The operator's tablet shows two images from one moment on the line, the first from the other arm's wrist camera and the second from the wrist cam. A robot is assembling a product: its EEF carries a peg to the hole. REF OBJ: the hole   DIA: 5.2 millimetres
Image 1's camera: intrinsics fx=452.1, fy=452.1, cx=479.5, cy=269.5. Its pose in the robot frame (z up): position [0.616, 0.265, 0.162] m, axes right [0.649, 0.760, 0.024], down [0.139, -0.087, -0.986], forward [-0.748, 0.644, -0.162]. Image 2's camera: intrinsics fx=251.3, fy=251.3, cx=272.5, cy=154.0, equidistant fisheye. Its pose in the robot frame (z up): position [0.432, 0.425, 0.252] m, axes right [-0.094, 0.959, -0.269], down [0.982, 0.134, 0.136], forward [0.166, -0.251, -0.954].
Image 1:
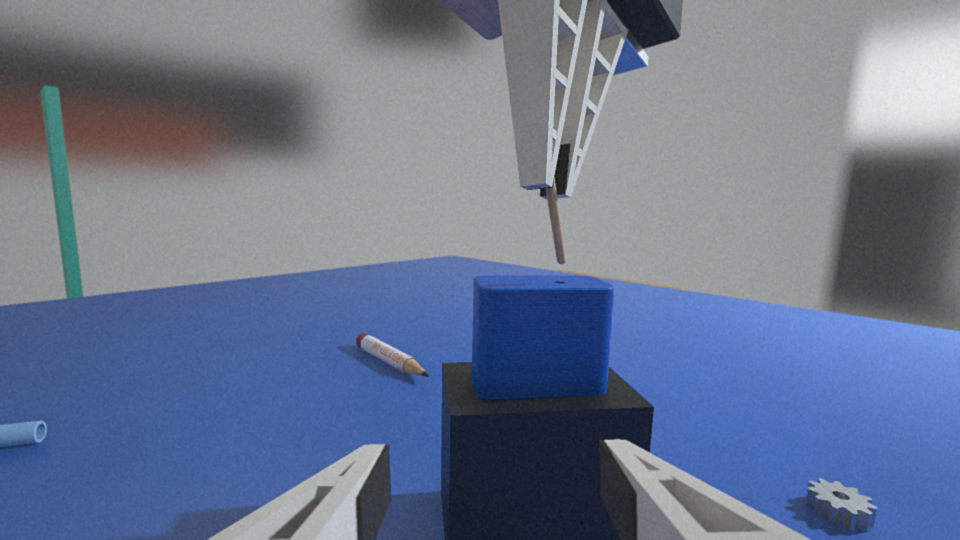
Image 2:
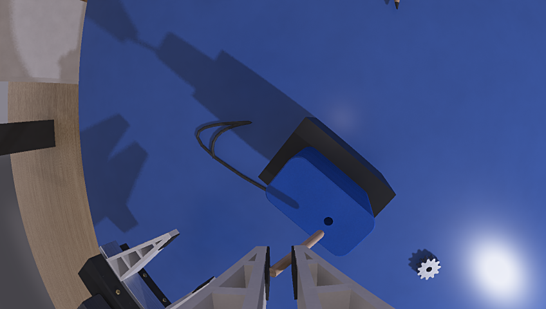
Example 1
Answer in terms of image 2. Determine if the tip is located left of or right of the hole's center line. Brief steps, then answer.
Tip at [321, 232], hole at [328, 221]
Gap along the axis ≈ 9.1 mm
Pushed straight in, it lands at [323, 225]
Its miss has a component of 4.3 px left
Scale that way ≈ 1.81 px/mm
Offset = 4.3 / 1.81 = 2.4 mm
Answer: Left
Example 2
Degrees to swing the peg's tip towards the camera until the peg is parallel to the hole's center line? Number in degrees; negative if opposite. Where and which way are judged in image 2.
-3
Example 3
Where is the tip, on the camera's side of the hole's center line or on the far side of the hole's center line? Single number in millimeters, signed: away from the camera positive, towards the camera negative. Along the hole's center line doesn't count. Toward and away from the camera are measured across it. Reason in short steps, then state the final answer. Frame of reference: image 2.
Image 2: tip at [321, 232], hole at [328, 221]
Image 1: tip at [562, 263], hole at [559, 282]
Let g be the gap along the axis, d the offset away from image 2's camera, and s the offset to the right in image 2
s ≈ -2.4 mm
In image 2 it looks 6.1 mm out along the axis: 0.39 g + 0.92 d + 0.02 s = 6.1
In image 1 it looks 8.3 mm out along the axis: 0.98 g - 0.12 d + 0.14 s = 8.3
Solving: g = 9.2 mm, d = 2.8 mm
Answer: 2.8
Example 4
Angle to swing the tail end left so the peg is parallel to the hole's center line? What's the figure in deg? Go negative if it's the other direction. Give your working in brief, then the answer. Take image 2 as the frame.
Tip at [321, 232]
30 mm back along its center line: [290, 258]
If it were straight, that would be at [314, 262]
The difference has a component of 25.4 px left
At about 2.39 px/mm, that's 25.4 / 2.39 = 10.6 mm
Its tail end leans asin(10.6 / 30) = 21° that way, so its tip points right
Answer: -21
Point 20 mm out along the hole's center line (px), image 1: [562, 238]
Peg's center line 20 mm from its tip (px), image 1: [555, 222]
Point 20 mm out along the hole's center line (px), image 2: [325, 237]
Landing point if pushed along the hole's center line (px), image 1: [561, 283]
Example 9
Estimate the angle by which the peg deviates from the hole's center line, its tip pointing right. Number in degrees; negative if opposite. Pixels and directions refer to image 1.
11
